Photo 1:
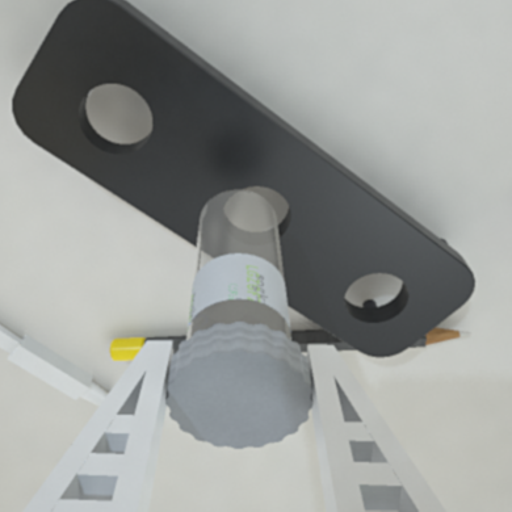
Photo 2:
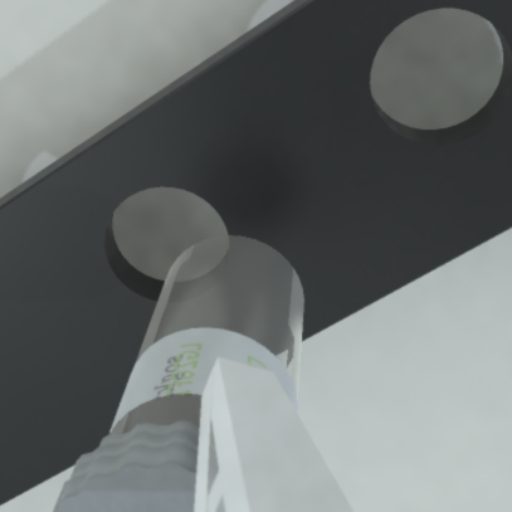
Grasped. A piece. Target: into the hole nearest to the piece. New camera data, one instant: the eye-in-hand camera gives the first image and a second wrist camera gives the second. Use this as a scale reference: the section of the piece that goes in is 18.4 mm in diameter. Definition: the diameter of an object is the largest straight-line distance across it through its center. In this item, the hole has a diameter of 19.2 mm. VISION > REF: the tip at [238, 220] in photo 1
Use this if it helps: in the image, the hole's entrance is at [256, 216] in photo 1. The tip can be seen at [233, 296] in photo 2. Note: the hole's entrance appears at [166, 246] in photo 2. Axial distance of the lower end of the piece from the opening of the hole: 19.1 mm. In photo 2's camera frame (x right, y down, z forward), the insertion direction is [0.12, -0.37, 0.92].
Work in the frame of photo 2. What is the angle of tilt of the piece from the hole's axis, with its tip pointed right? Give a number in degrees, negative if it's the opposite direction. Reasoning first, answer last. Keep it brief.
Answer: Tip at [233, 296]
30 mm back along its center line: [206, 428]
If it were straight, that would be at [219, 428]
The difference has a component of 12.8 px left
At about 9.69 px/mm, that's 12.8 / 9.69 = 1.3 mm
Its back end leans asin(1.3 / 30) = 2° that way, so its tip points right
Final answer: 2
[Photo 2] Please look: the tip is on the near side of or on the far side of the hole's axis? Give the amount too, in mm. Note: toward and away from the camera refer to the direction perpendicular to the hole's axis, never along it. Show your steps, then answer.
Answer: Photo 2: tip at [233, 296], hole at [166, 246]
Photo 1: tip at [238, 220], hole at [256, 216]
Let g be the gap along the axis, d the offset away from photo 2's camera, and s the offset to the right in photo 2
s ≈ 10.7 mm
In photo 2 it looks 4.0 mm out along the axis: 0.42 g + 0.9 d - 0.08 s = 4.0
In photo 1 it looks 0.8 mm out along the axis: 0.51 g - 0.07 d - 0.86 s = 0.8
Solving: g = 19.1 mm, d = -3.5 mm
Final answer: 3.5 mm to the near side
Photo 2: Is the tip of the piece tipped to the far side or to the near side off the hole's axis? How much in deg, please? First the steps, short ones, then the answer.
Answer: If it were straight, the piece would be seen about 27° from end-on
It's seen about 28° from end-on
Its back end leans 28 - 27 = 1° to the far side, so its tip points to the near side
Final answer: 1 degree to the near side
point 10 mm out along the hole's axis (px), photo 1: [257, 236]
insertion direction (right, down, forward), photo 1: [0.04, -0.47, 0.88]
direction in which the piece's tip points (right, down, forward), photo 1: [0.02, -0.51, 0.86]
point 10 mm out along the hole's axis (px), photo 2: [158, 274]
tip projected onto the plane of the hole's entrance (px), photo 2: [240, 238]
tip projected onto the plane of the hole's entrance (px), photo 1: [239, 184]
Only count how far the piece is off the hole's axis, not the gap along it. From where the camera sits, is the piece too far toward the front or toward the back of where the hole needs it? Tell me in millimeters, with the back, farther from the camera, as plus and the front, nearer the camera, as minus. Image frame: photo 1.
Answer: -10.2 mm
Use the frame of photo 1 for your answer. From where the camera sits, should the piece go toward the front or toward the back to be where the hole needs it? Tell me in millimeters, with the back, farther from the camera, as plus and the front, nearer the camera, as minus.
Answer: +10.2 mm
